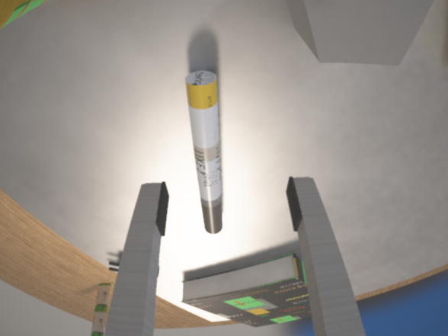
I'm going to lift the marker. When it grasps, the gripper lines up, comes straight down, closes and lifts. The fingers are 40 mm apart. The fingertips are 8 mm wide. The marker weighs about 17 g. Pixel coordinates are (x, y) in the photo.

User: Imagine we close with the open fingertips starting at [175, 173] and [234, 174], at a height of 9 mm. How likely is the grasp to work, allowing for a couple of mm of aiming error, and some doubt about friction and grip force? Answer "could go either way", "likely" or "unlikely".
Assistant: could go either way
